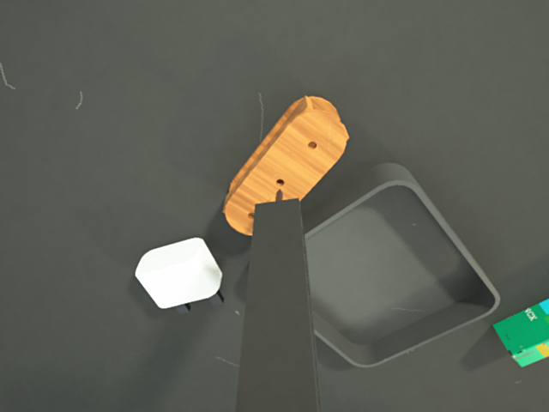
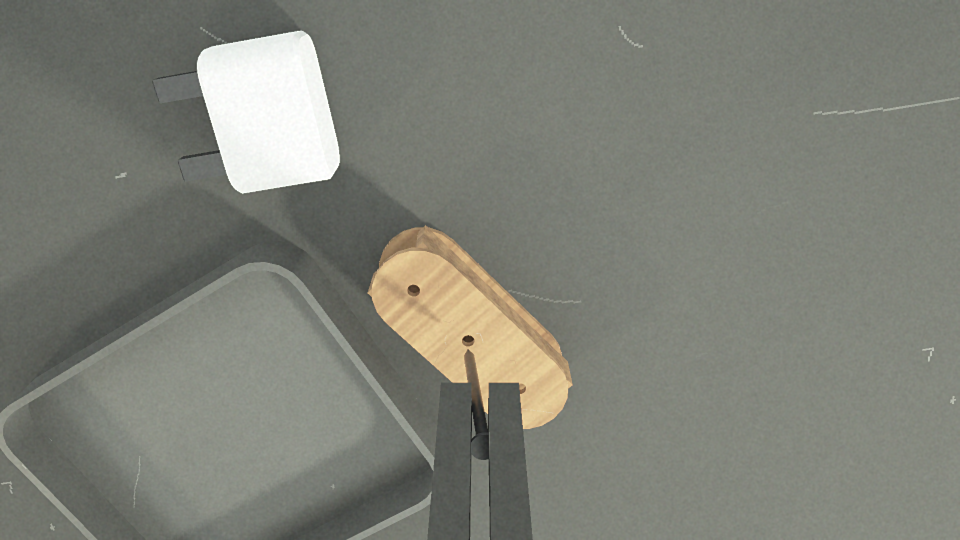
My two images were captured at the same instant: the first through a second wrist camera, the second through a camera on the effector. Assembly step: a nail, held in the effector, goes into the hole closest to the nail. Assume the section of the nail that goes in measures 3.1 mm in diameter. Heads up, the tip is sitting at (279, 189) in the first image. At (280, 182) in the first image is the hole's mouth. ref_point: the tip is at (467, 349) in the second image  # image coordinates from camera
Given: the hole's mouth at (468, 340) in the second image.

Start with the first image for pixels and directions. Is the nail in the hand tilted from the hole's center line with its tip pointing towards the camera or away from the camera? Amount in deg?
away, 5°
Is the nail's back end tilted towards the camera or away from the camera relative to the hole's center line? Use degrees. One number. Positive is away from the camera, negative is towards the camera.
-5
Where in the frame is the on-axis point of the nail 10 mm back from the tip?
(279, 200)
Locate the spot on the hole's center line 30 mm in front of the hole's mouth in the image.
(280, 222)
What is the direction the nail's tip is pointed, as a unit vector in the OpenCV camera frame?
[0.05, -0.48, 0.88]
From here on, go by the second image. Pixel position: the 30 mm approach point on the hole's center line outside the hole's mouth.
(466, 394)
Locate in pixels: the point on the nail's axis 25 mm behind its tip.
(475, 392)
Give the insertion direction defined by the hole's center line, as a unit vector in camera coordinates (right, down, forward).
[0.00, -0.38, 0.92]
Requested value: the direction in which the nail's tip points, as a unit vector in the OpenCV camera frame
[-0.09, -0.35, 0.93]
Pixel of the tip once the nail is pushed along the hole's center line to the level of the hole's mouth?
(468, 340)
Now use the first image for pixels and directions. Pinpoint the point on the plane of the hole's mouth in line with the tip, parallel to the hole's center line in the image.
(279, 182)
